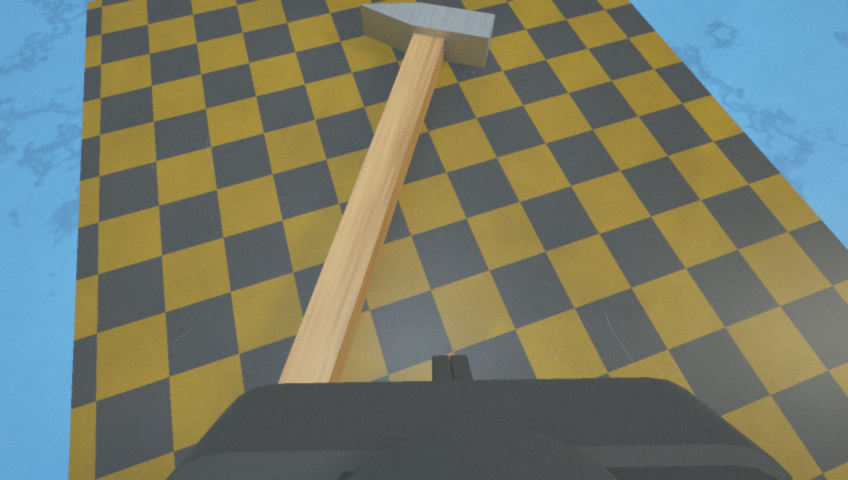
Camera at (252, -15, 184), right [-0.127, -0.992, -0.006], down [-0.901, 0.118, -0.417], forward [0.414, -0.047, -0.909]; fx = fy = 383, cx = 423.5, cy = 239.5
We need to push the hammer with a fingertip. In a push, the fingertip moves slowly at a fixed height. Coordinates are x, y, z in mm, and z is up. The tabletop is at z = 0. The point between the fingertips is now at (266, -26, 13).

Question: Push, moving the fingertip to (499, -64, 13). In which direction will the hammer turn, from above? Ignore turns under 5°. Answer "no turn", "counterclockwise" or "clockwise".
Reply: counterclockwise

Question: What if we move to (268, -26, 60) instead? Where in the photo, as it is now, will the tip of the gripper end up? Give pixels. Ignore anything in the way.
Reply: (456, 352)

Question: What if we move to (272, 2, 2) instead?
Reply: (383, 372)

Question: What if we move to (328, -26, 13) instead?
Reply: (430, 242)
